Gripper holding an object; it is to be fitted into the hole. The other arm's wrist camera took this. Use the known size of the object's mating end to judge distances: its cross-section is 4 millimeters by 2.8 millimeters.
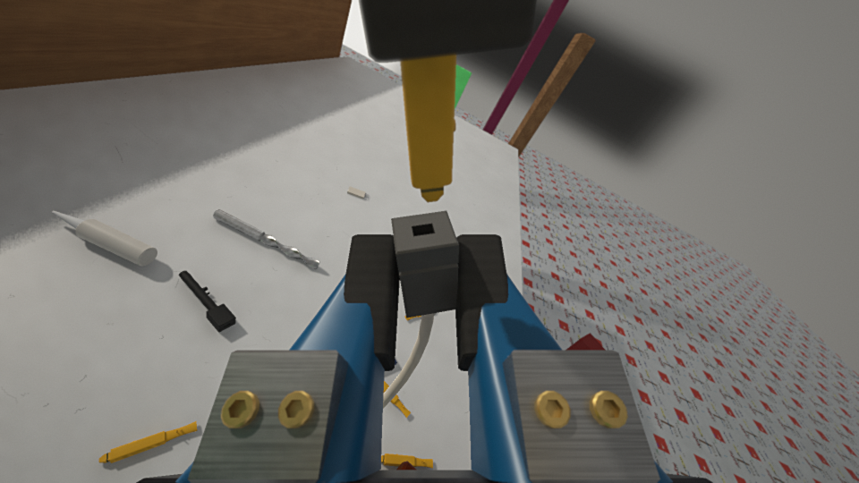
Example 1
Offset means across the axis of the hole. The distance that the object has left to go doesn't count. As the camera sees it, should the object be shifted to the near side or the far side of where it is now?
the far side
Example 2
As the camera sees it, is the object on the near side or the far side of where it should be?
the near side
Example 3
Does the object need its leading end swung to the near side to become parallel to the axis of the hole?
Yes
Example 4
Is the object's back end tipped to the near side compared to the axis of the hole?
Yes
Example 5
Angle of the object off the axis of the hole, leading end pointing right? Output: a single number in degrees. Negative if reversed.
-1
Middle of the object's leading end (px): (431, 199)
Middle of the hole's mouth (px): (423, 229)
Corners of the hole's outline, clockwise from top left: (411, 226), (432, 223), (435, 233), (413, 236)
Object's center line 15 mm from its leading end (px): (429, 124)
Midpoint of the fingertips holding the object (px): (431, 29)
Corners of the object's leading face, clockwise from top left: (426, 198), (436, 196), (437, 201), (427, 202)
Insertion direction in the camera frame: [0.04, 0.73, 0.68]
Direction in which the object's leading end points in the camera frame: [0.03, 0.66, 0.75]
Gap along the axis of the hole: 9.2 mm
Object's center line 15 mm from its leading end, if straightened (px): (428, 119)
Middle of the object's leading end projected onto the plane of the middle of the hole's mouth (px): (433, 236)
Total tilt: 6°
